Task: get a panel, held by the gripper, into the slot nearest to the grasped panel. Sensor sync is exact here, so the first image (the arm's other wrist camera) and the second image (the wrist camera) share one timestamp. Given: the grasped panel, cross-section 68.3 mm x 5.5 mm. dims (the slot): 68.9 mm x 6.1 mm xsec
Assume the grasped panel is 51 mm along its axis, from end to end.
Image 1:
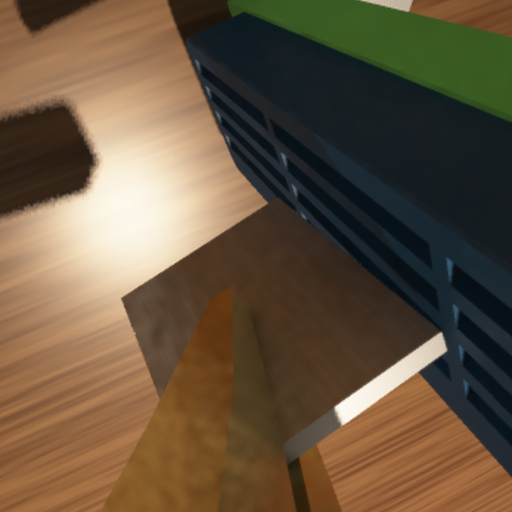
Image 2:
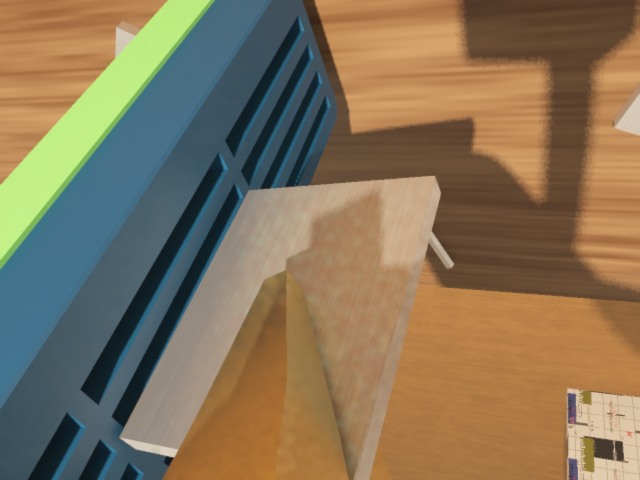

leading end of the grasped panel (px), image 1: [345, 257]
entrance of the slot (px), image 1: [353, 250]
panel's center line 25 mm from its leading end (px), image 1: [255, 318]
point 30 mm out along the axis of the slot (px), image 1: [241, 310]
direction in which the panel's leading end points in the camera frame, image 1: [0.83, -0.55, 0.12]
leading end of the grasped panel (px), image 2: [199, 302]
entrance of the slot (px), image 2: [189, 288]
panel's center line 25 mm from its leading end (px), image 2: [290, 305]
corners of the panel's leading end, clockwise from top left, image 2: [248, 190], [257, 204], [135, 448], [118, 437]
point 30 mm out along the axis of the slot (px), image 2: [303, 290]
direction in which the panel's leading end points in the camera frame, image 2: [-0.87, 0.02, 0.48]
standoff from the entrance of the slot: 3 mm
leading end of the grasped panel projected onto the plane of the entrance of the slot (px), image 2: [187, 302]
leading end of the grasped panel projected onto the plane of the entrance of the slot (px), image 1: [358, 250]

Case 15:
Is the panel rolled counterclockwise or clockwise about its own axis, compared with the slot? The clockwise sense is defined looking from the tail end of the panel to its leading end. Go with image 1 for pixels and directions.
counterclockwise

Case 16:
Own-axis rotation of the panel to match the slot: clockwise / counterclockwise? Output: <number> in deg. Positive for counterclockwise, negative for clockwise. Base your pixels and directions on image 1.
-2

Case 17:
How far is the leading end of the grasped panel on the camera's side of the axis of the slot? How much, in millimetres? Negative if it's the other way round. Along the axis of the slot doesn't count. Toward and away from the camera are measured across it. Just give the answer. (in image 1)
3

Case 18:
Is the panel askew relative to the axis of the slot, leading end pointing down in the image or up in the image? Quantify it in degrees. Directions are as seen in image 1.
6° up
